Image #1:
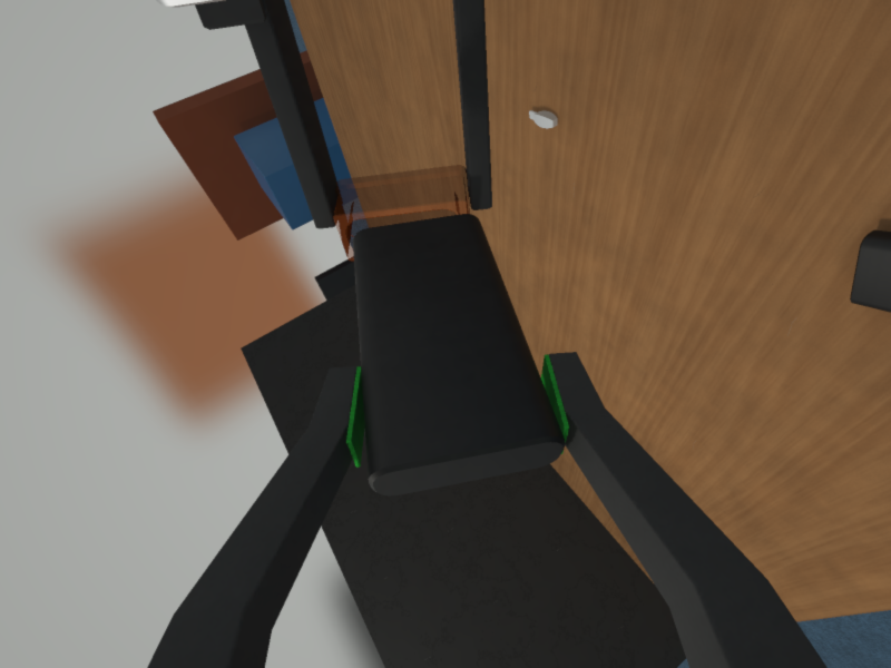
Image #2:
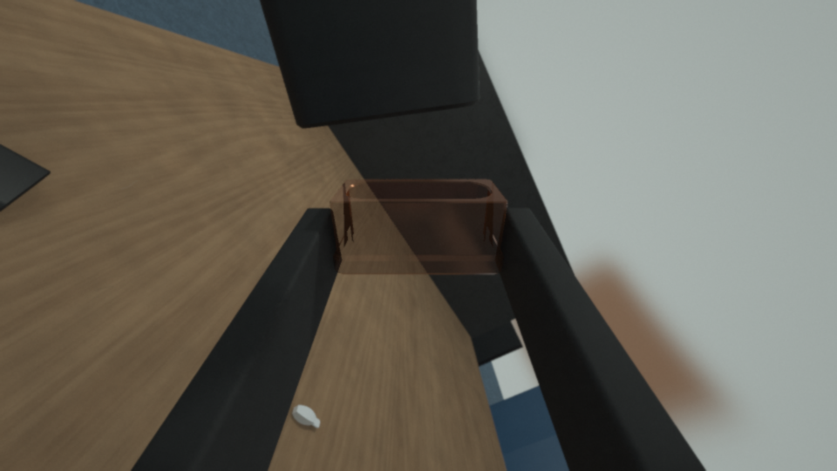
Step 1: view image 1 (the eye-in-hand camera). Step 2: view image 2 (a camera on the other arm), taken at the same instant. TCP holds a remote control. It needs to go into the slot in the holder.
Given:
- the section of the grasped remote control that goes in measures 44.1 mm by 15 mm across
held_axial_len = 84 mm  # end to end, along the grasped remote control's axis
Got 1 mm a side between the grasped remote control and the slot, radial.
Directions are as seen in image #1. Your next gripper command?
Tilt the remote control's tail end 7° left, pivoting on its tip. Turn it 3° counterclockwise, as seen from its tail end. Shift the remote control 4.9 mm left and 15.5 mm away from the camera. Then slide it straight in.

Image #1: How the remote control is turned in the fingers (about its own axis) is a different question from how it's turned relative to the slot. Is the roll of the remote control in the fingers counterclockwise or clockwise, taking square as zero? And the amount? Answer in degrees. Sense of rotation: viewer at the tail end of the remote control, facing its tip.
0°
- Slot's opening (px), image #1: (404, 232)
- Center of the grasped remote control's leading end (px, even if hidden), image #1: (417, 237)
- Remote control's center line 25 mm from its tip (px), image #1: (428, 286)
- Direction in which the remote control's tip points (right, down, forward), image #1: [-0.18, -0.75, 0.64]
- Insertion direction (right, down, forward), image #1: [-0.05, -0.76, 0.65]
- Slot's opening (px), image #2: (418, 189)
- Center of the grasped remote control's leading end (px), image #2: (387, 115)
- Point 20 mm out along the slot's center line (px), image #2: (418, 123)
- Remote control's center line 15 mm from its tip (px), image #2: (375, 43)
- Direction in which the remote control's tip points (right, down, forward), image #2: [0.13, 0.89, 0.44]
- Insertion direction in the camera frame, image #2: [0.00, 0.89, 0.46]
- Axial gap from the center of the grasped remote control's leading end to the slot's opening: 23.4 mm
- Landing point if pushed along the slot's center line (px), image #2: (391, 205)
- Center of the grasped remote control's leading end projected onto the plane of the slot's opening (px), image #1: (417, 199)
